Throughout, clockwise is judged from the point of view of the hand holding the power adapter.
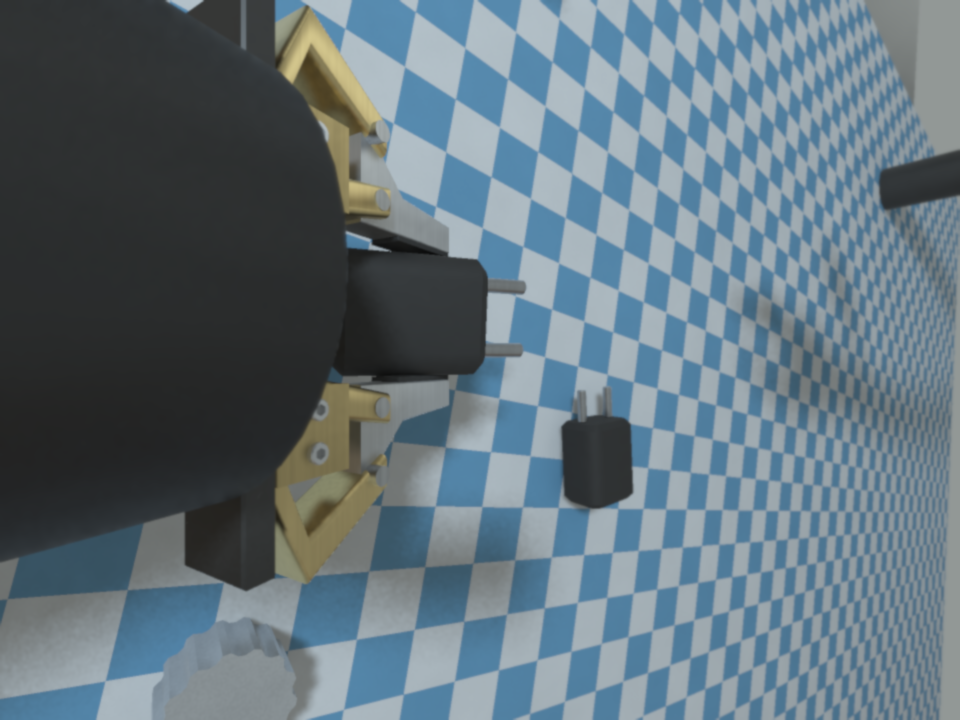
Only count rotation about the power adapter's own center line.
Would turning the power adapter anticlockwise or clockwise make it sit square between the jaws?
Anticlockwise
